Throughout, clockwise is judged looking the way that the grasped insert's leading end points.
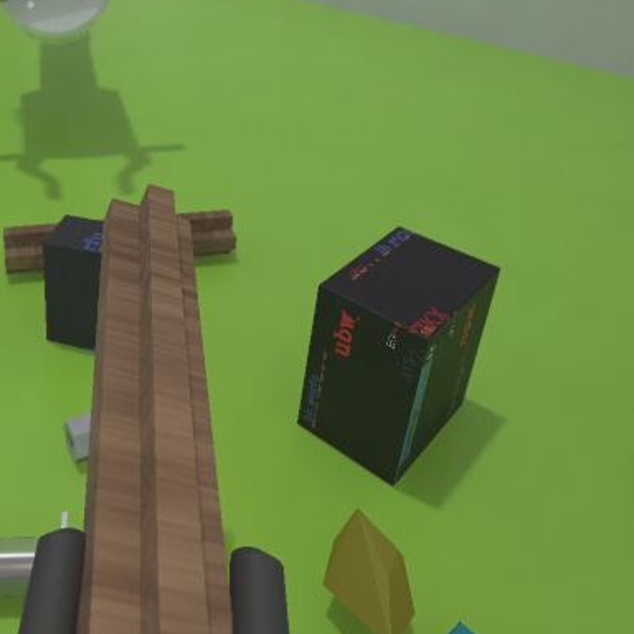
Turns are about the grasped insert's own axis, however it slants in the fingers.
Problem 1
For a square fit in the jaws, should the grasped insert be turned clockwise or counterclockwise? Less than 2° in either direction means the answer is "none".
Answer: counterclockwise
